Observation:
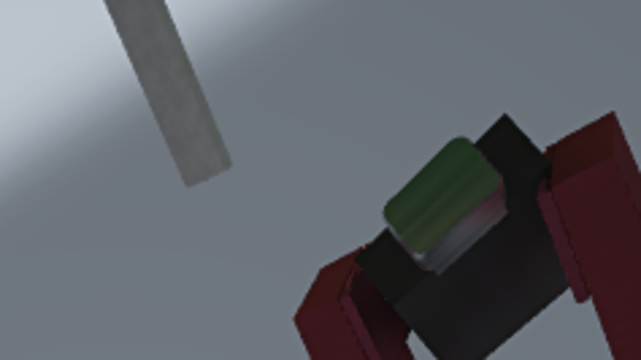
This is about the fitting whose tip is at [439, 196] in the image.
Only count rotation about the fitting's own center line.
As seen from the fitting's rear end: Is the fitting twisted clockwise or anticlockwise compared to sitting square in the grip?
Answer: clockwise

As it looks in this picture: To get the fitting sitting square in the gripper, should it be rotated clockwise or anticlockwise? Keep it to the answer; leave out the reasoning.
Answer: clockwise

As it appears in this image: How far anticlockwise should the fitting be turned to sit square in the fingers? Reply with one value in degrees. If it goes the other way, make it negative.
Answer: -22

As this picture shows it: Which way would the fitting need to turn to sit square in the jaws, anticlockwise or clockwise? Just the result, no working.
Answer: clockwise
